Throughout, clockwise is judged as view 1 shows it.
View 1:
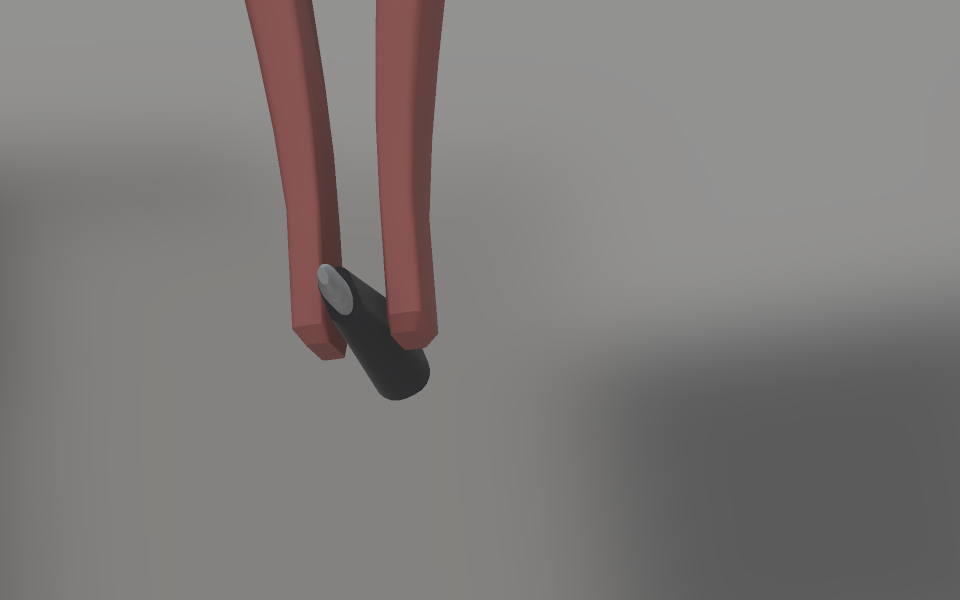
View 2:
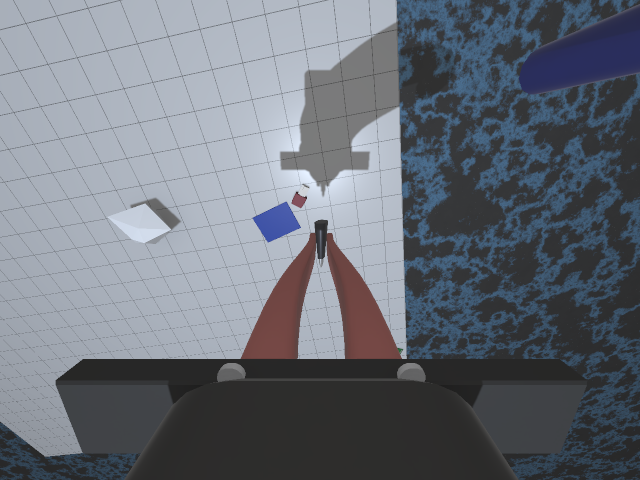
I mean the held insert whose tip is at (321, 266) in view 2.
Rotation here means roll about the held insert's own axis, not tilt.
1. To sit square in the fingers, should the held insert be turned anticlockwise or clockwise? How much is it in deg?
clockwise, 18.2°
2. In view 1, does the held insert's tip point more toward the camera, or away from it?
toward
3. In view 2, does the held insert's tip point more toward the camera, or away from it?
away
